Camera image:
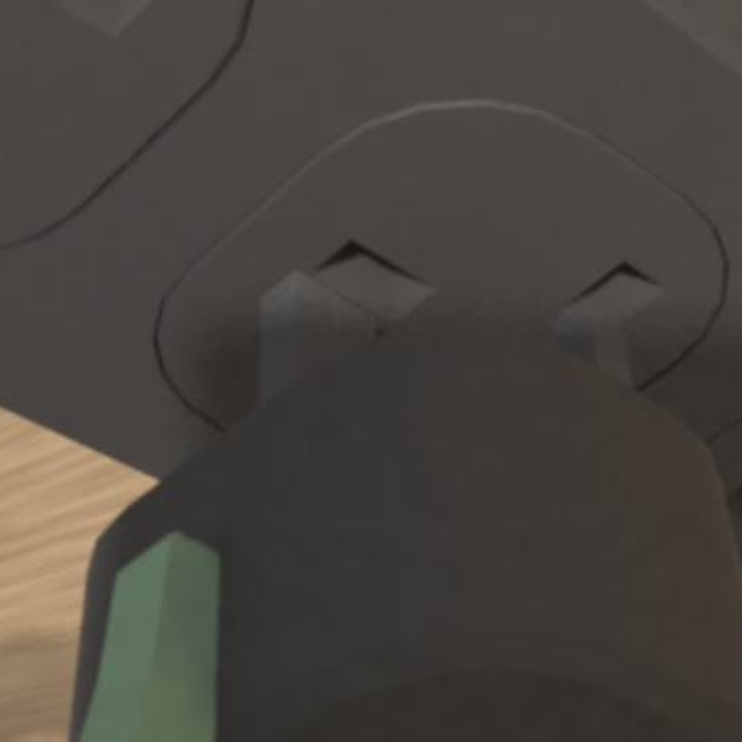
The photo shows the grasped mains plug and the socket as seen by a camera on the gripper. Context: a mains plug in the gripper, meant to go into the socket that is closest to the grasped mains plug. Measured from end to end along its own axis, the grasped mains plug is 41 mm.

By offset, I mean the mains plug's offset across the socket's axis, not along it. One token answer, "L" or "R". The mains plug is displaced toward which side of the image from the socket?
L
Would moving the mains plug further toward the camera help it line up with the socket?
No
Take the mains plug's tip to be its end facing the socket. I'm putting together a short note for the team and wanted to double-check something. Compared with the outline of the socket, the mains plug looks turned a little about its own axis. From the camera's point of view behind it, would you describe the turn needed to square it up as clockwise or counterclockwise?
Counterclockwise
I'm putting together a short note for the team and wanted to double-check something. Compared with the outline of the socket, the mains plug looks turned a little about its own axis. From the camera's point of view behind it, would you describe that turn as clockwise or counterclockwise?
Clockwise
